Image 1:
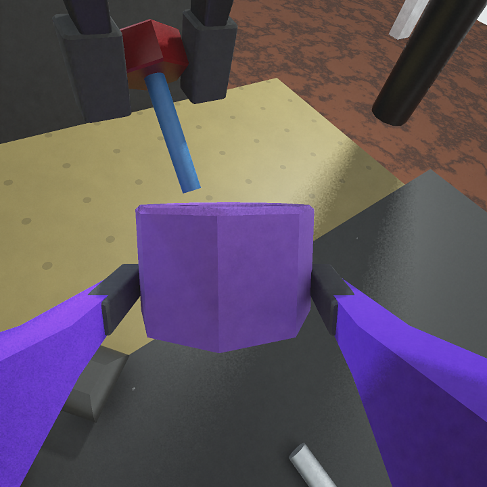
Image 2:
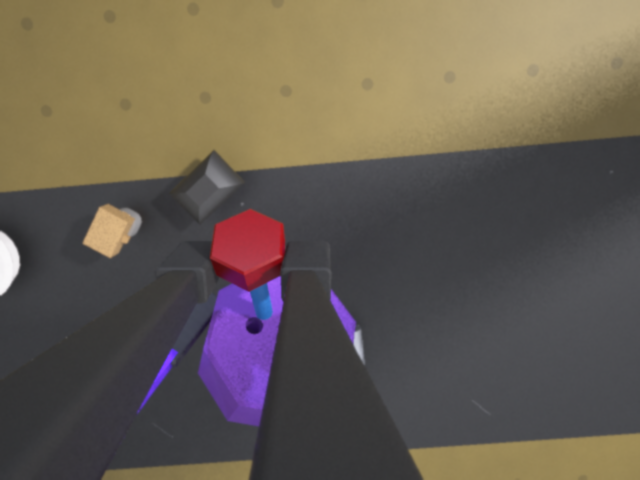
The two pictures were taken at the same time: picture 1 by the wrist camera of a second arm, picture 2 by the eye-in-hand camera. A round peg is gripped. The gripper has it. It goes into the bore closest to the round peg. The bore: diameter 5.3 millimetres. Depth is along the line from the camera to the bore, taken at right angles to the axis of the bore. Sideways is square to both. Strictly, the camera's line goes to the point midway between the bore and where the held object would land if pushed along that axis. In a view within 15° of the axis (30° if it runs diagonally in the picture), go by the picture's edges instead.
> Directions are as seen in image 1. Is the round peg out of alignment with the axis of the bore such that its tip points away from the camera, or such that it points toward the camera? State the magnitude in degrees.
Away, 1 degree

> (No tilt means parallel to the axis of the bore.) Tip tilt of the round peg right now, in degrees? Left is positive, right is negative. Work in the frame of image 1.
-17°

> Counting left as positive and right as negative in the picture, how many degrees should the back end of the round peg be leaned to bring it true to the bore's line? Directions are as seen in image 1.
-17°

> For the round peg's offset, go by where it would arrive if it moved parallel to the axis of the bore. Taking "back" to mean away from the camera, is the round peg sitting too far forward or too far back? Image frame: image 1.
too far back

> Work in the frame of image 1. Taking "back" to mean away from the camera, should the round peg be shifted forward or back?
forward

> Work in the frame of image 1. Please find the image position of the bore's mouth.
[188, 205]

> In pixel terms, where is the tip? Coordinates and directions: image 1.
[191, 190]

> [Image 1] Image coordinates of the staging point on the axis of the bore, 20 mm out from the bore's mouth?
[186, 122]

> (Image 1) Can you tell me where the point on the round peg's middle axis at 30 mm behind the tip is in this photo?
[151, 70]

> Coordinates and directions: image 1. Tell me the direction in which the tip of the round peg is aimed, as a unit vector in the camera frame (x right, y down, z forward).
[0.28, 0.93, 0.22]

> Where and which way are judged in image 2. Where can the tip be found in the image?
[264, 312]

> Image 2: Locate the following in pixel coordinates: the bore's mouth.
[254, 325]

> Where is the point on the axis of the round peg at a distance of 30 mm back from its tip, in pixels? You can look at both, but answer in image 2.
[250, 255]

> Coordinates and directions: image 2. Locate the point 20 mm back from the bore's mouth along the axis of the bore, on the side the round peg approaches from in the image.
[266, 300]

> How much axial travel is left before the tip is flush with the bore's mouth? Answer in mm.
3.7 mm

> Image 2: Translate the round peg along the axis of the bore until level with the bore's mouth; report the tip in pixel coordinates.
[261, 316]

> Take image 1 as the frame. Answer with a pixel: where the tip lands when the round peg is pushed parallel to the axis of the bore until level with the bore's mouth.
[192, 204]
